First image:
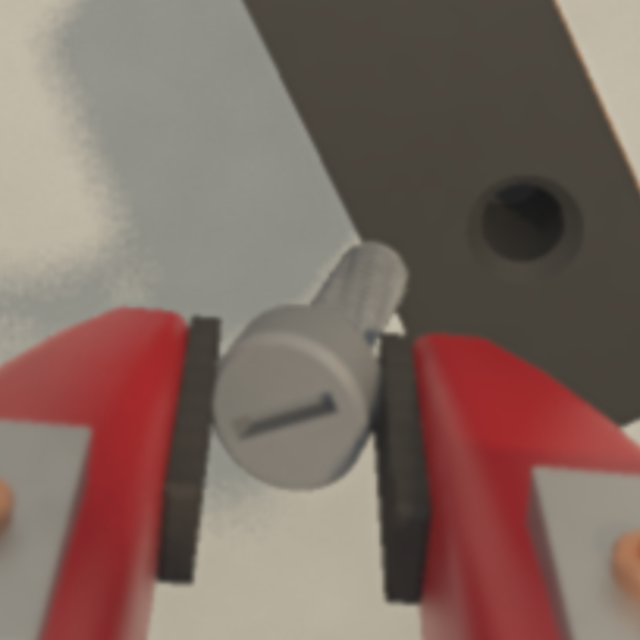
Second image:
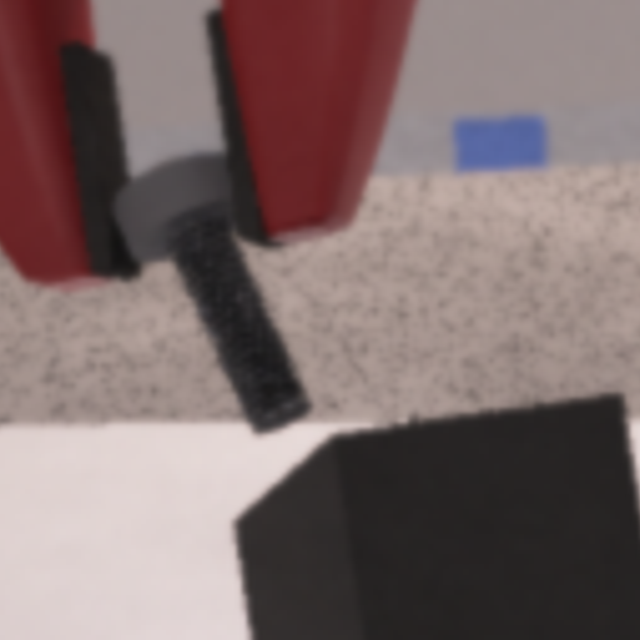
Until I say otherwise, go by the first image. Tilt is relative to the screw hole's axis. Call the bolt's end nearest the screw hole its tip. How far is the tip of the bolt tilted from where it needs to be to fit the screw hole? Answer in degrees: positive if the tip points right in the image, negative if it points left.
+16°

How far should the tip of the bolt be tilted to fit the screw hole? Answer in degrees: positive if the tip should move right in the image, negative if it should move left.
-16°

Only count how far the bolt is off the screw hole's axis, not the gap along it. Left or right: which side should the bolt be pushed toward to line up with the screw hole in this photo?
right

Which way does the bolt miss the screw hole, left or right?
left

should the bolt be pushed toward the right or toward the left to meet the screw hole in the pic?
toward the right

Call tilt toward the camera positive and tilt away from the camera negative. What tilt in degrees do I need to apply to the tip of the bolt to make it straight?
+6°

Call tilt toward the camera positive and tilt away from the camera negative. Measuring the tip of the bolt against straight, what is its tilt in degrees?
-6°
